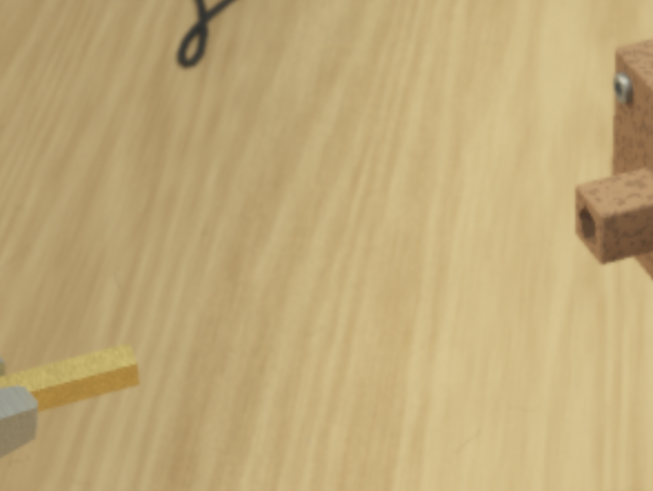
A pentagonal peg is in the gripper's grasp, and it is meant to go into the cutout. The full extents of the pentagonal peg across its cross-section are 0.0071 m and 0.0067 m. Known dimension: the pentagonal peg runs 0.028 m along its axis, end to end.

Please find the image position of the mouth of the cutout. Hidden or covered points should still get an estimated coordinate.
[587, 225]

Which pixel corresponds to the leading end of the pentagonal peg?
[133, 364]

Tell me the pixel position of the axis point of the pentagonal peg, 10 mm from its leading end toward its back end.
[74, 379]

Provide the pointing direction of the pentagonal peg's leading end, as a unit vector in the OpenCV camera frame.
[0.91, -0.22, 0.35]

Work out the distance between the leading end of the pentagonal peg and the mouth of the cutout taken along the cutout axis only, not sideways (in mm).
85

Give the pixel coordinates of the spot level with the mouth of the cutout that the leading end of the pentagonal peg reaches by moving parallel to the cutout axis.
[601, 242]

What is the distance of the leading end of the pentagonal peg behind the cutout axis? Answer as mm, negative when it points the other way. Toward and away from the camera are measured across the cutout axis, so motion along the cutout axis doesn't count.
-4

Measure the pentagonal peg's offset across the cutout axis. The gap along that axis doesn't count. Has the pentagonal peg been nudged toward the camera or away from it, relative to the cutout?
Toward it
